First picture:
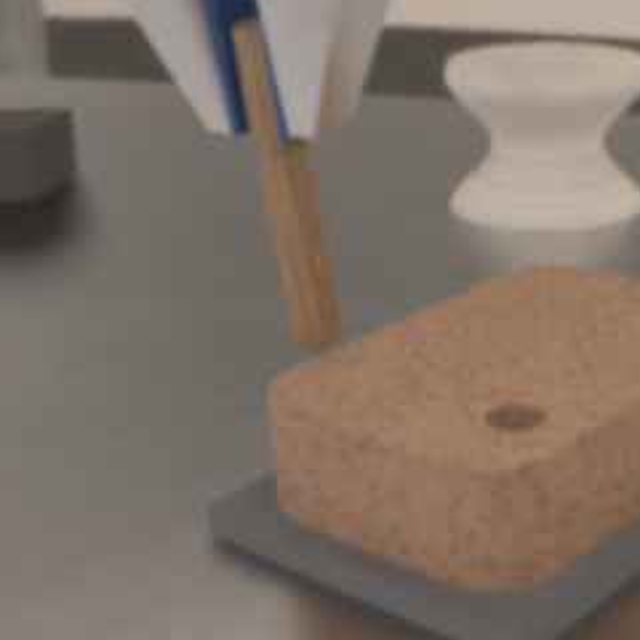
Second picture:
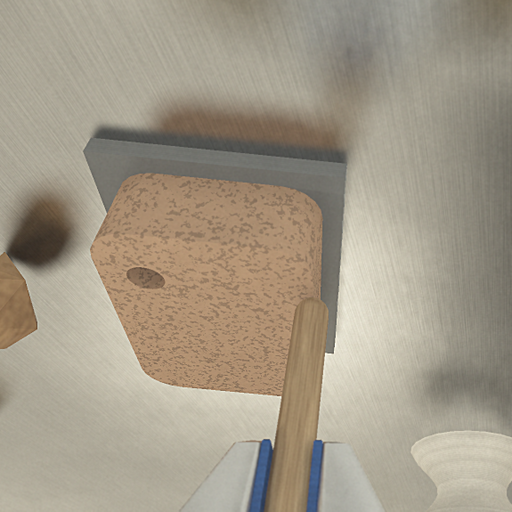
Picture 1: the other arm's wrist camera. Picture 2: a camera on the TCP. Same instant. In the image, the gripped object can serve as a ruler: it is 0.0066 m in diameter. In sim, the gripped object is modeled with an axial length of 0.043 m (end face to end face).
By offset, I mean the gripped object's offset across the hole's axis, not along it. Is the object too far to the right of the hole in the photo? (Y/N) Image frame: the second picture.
Y
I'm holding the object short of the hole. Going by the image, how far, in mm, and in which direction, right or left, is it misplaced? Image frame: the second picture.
32.4 mm, right
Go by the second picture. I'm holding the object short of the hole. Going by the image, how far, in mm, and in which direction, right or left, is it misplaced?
32.4 mm, right
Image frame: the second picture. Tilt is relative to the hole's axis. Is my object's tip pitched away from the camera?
Yes.
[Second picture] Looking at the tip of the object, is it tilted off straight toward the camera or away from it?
Away
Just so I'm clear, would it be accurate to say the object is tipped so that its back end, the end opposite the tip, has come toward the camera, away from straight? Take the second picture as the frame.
Yes
